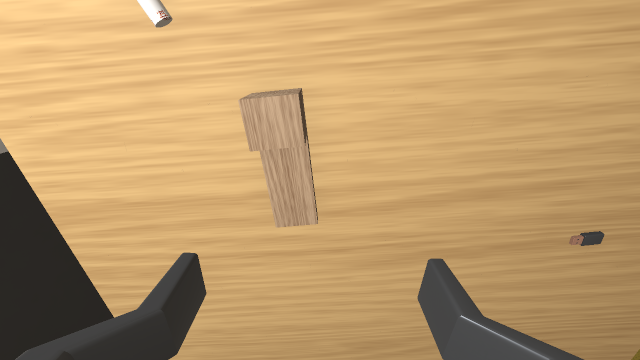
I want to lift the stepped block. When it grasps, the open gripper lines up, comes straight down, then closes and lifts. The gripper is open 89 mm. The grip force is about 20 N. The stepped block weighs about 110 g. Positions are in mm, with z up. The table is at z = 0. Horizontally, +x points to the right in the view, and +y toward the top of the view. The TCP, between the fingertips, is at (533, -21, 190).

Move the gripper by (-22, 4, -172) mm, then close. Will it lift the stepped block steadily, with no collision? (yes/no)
yes

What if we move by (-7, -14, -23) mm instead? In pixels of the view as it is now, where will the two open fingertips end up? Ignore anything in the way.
(212, 261) and (387, 265)

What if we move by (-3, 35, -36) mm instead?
(212, 160) and (400, 166)

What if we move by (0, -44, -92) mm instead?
(261, 227) and (371, 230)

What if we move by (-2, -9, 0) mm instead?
(201, 291) and (413, 295)
